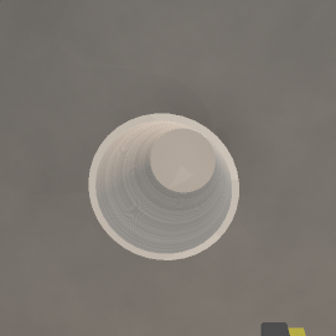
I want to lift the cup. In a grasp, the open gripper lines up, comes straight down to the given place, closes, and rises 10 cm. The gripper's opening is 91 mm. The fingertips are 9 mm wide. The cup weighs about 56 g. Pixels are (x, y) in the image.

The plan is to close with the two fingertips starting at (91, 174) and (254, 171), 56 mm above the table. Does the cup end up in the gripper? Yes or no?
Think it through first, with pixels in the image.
Way in: clear.
The fingers overlap it by 25 mm from their tips.
Width at the pads: 73 mm
Once gripped, the pads press on it head-on.
Weight: about 56 g
Center of mass: (175, 171), 4 mm horizontally from the middle of where it's gripped
The pads can hold that.
Answer: Yes
